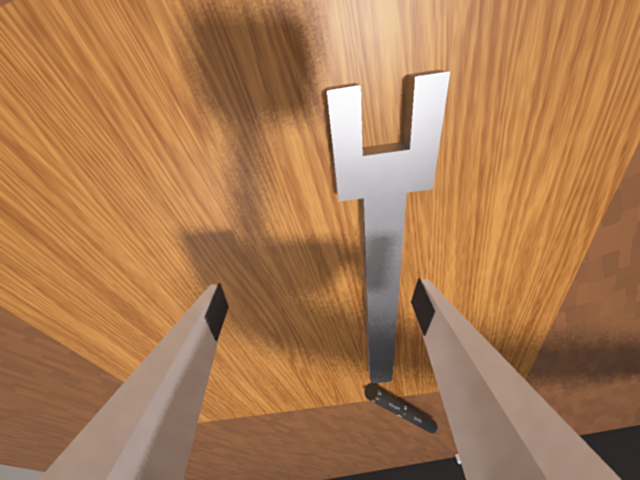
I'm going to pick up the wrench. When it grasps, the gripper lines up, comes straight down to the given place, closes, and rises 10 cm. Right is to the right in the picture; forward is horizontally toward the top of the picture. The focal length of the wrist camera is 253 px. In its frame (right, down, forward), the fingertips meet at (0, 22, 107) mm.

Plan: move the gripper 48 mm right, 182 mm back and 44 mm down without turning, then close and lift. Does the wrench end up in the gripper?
No.
